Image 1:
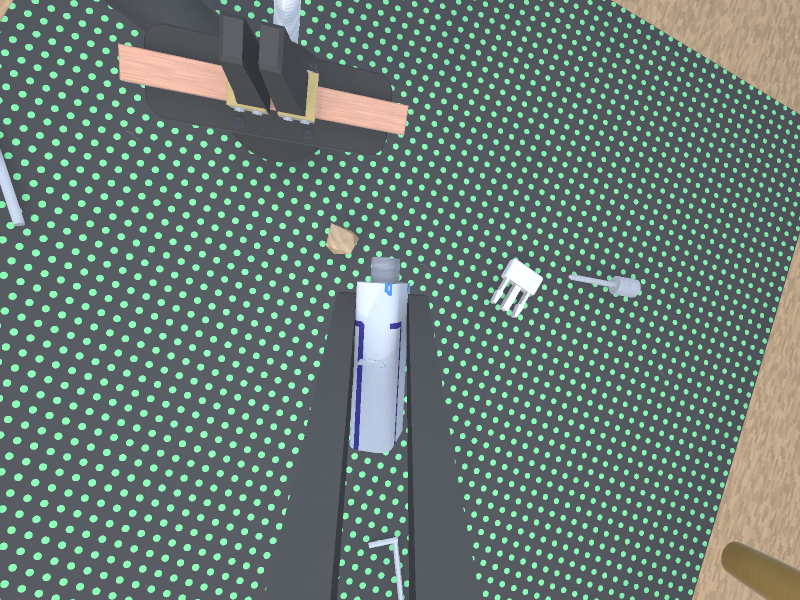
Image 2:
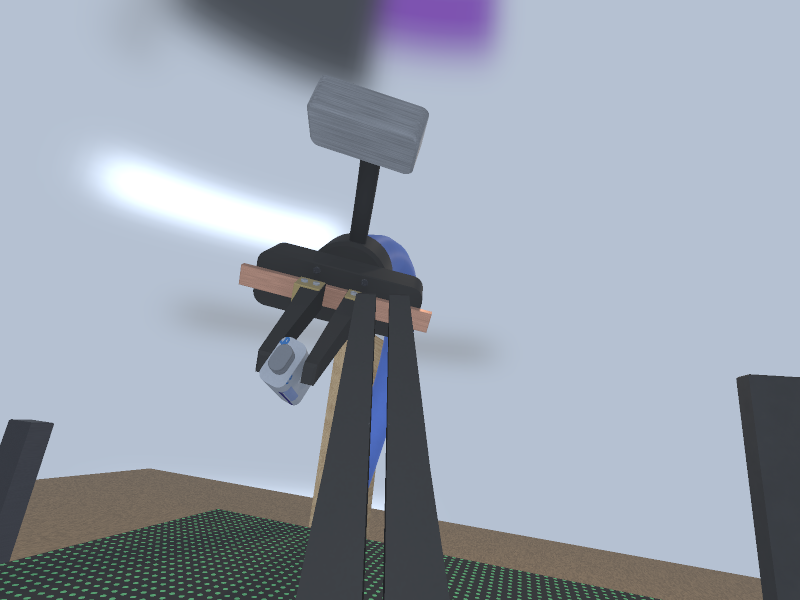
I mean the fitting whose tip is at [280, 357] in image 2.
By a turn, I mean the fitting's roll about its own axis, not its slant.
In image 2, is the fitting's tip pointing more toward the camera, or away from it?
toward
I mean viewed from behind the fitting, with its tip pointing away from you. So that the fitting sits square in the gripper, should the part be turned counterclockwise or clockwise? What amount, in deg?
clockwise, 15°
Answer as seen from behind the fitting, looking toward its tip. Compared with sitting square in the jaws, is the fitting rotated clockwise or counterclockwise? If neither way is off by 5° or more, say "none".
counterclockwise
